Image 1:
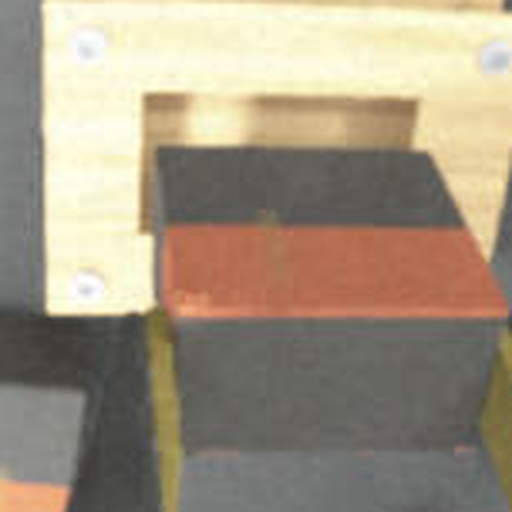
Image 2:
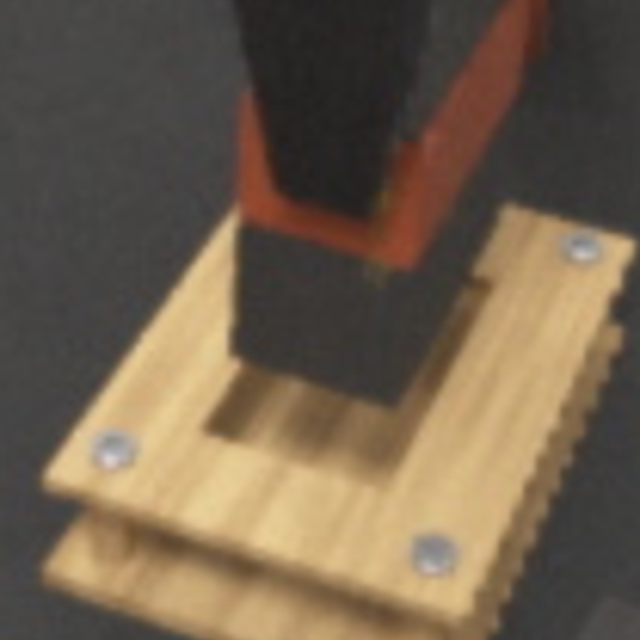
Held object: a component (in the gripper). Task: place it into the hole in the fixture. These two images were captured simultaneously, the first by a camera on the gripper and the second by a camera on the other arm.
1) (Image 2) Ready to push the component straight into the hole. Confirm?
Not yet. Move the component 1.2 mm left. Then guide it straight in.
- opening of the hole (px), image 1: (277, 167)
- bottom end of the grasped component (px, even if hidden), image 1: (287, 211)
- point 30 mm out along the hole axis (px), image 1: (313, 290)
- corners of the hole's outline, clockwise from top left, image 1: (141, 90), (420, 97), (398, 238), (136, 235)
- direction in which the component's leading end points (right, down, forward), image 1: [0.00, -0.60, 0.80]
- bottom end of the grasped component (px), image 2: (370, 289)
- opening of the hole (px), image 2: (354, 353)
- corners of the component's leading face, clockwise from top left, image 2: (349, 182), (495, 225), (393, 411), (234, 359)
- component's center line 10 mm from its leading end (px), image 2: (377, 220)
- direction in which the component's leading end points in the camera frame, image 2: [-0.09, 0.87, 0.48]
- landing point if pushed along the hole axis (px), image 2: (364, 355)
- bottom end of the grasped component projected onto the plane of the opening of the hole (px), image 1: (276, 175)
